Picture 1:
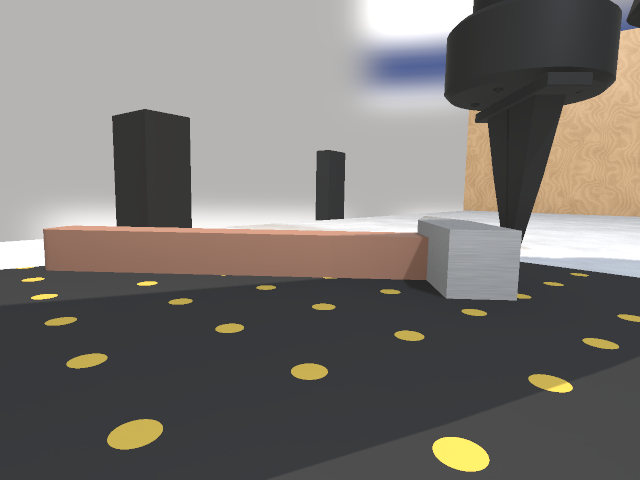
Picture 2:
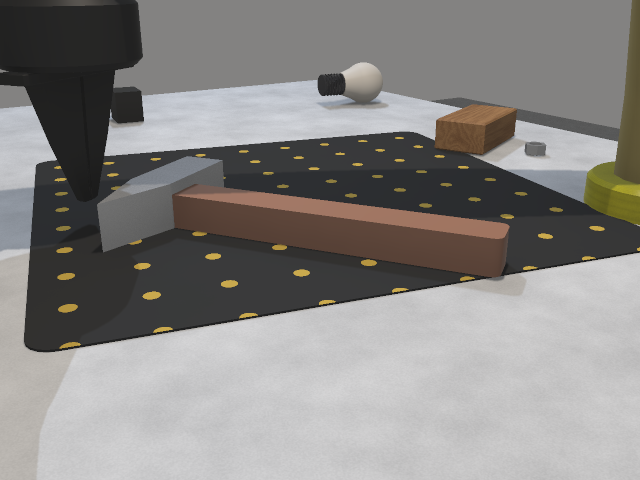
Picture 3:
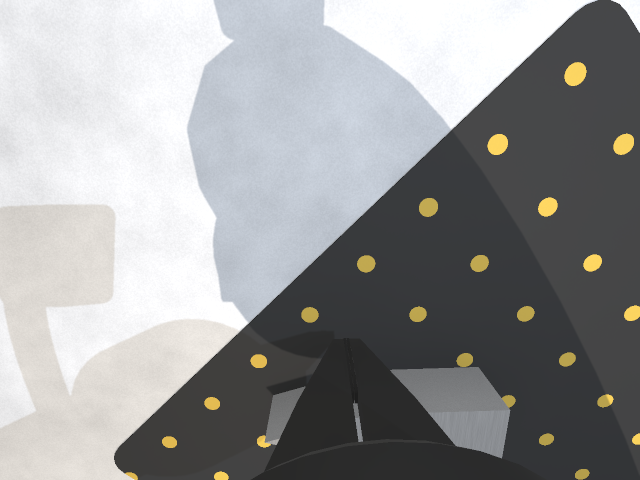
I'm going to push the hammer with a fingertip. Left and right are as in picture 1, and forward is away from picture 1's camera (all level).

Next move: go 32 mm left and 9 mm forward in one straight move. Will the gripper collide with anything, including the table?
Yes.
